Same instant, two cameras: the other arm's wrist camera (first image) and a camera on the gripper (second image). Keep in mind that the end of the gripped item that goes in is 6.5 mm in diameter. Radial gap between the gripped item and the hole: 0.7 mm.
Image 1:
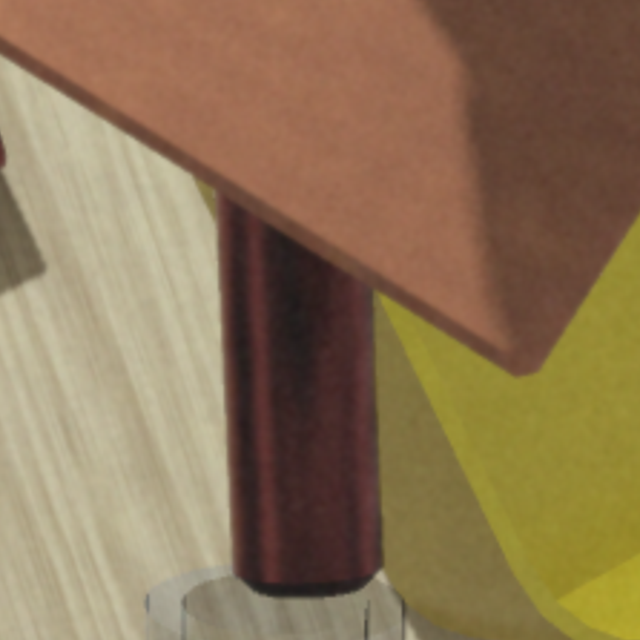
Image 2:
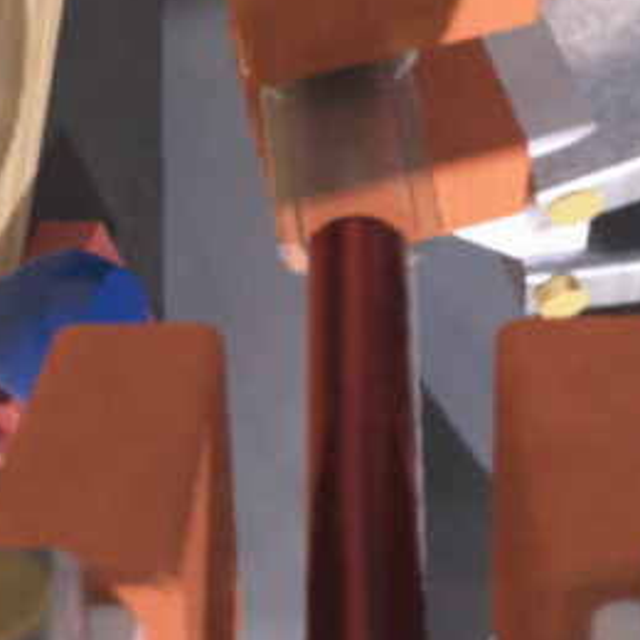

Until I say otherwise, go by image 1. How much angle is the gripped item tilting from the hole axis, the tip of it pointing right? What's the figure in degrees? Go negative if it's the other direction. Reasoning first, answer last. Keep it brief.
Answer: Tip at [308, 586]
10 mm back along its center line: [298, 352]
If it were straight, that would be at [313, 355]
The difference has a component of 15.0 px left
At about 23.78 px/mm, that's 15.0 / 23.78 = 0.6 mm
Its back end leans asin(0.6 / 10) = 3° that way, so its tip points right
Final answer: 3
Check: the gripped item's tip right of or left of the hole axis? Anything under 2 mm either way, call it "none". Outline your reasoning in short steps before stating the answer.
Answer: Tip at [308, 586], hole at [275, 601]
Gap along the axis ≈ 0.7 mm
Pushed straight in, it lands at [308, 600]
Its miss has a component of 33.0 px right
Scale that way ≈ 23.38 px/mm
Offset = 33.0 / 23.38 = 1.4 mm
Final answer: none
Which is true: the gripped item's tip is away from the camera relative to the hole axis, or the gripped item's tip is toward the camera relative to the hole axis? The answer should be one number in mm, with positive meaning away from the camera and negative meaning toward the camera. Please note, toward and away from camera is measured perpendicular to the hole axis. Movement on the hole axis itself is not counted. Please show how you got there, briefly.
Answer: Image 1: tip at [308, 586], hole at [275, 601]
Image 2: tip at [356, 233], hole at [359, 236]
Let g be the gap along the axis, d the offset away from image 1's camera, and s the offset to the right in image 1
s ≈ 1.4 mm
In image 1 it looks 0.7 mm out along the axis: 0.95 g + 0.33 d = 0.7
In image 2 it looks -0.1 mm across the axis (right is positive): -1.0 d + 0.03 s = -0.1
Solving: g = 0.7 mm, d = 0.1 mm
Final answer: 0.1
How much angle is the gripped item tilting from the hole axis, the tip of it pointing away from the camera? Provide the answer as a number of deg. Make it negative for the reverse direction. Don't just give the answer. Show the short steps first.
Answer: Tip at [308, 586]
10 mm back along its center line: [298, 352]
If it were straight, that would be at [313, 355]
The difference has a component of 4.3 px away from the camera
At about 3.83 px/mm, that's 4.3 / 3.83 = 1.1 mm
Its back end leans asin(1.1 / 10) = 6° that way, so its tip points toward the camera
Final answer: -6
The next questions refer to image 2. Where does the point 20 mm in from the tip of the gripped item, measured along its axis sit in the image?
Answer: [364, 555]
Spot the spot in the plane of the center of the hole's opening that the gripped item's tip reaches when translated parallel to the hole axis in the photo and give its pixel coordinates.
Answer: [355, 225]
